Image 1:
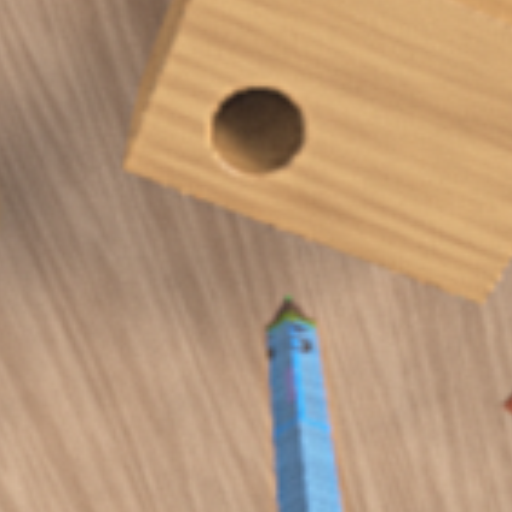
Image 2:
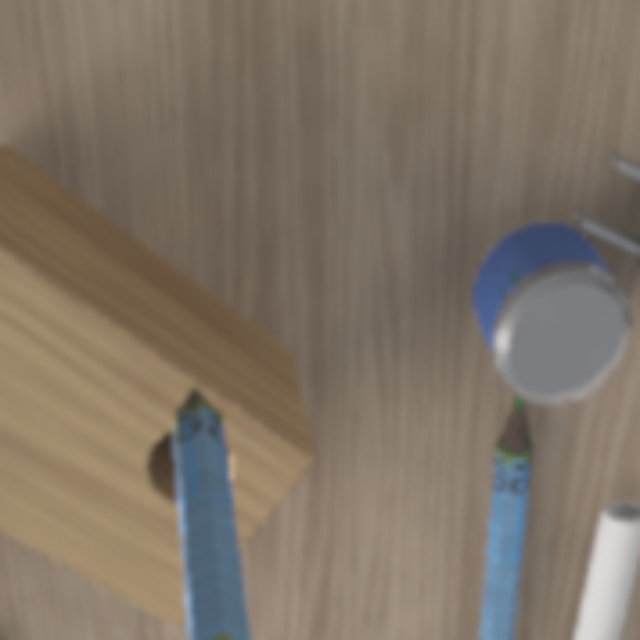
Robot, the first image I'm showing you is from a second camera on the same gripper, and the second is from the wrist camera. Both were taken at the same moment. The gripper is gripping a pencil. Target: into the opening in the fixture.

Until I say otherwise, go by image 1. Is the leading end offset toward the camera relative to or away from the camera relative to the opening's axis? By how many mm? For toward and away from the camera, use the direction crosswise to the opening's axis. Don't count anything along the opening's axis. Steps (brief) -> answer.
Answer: Image 1: leading end at (287, 298), opening at (257, 132)
Image 2: leading end at (194, 389), opening at (190, 468)
Let g be the gap along the axis, d the offset away from image 1's camera, and s the offset to the right in image 1
s ≈ 2.8 mm
In image 1 it looks 29.3 mm out along the axis: 0.35 g + 0.94 d - 0.02 s = 29.3
In image 2 it looks -13.5 mm out along the axis: 0.49 g - 0.86 d - 0.17 s = -13.5
Solving: g = 17.1 mm, d = 24.9 mm
Answer: Away, 24.9 mm
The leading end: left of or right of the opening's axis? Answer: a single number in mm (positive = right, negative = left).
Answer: 2.8
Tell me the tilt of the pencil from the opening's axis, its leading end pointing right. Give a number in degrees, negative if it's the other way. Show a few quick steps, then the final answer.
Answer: Leading end at (287, 298)
50 mm back along its center line: (305, 473)
If it were straight, that would be at (305, 473)
The difference has a component of 0.0 px left
At about 7.31 px/mm, that's 0.0 / 7.31 = 0.0 mm
Its back end leans asin(0.0 / 50) = 0° that way
Answer: 0
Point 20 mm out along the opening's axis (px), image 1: (260, 175)
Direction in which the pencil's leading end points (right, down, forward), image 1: [0.00, -0.49, 0.87]
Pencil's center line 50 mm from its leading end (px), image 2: (209, 539)
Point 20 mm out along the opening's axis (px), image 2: (194, 520)
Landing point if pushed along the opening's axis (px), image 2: (190, 347)
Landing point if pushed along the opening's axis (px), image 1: (283, 254)
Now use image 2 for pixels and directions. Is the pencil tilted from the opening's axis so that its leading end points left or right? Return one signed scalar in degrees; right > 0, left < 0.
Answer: 0
